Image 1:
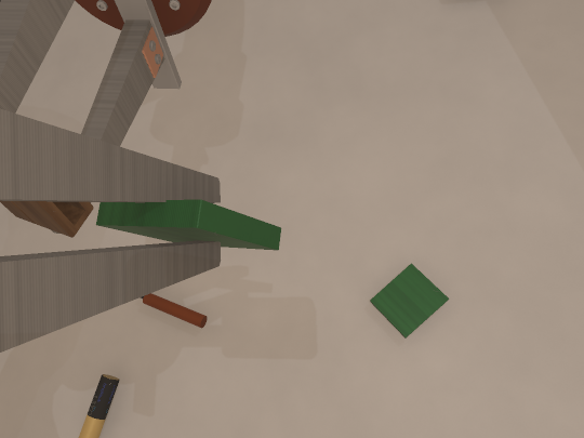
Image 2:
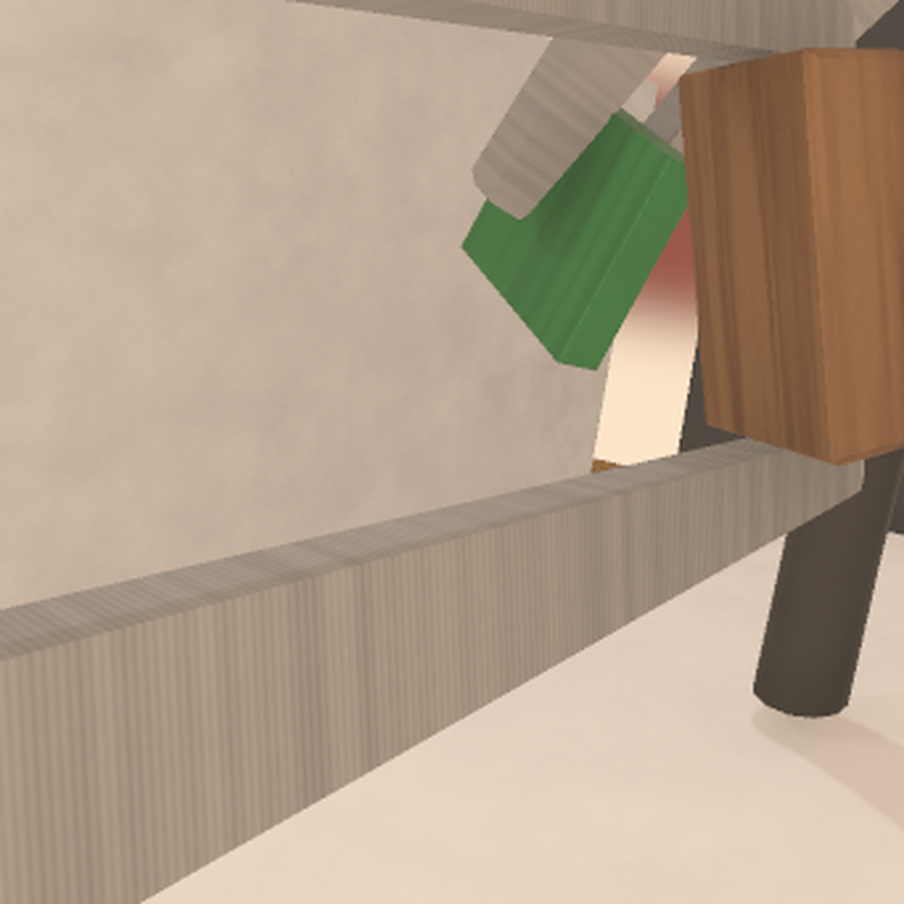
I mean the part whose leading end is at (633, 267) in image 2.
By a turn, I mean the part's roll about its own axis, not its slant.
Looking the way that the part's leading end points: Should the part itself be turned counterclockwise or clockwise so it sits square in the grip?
Counterclockwise
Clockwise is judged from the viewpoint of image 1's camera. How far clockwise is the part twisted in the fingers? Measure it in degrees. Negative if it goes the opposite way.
13
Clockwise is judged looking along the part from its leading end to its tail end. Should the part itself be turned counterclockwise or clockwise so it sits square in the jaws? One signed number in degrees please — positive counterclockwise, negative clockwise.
-13
